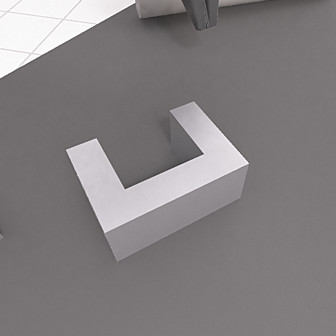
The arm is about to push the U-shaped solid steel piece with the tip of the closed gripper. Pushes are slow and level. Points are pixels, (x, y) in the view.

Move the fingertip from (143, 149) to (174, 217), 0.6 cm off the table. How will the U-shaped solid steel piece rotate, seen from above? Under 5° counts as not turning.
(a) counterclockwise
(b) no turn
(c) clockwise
b
